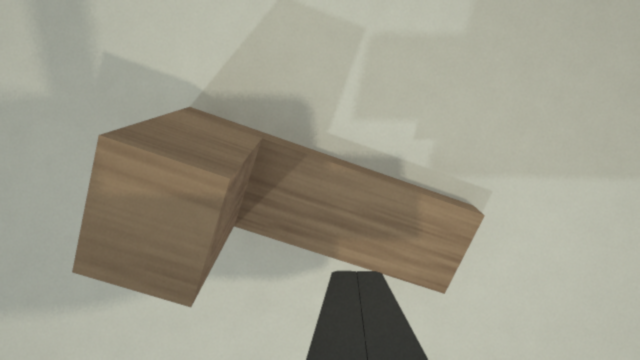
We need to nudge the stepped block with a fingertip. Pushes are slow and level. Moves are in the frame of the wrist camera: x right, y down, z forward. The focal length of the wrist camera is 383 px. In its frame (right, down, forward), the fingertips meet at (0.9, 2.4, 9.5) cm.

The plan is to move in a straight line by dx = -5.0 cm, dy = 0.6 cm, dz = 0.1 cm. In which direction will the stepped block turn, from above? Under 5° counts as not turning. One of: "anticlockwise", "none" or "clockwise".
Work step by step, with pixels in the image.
The push goes from (355, 276) to (157, 296).
In the image, it goes mostly left.
The center of mass is at (256, 198). Projected to the push's height, it's at (237, 237).
The push's line passes below the center of mass.
Pushing left, below the center of mass, turns it clockwise.
Answer: clockwise
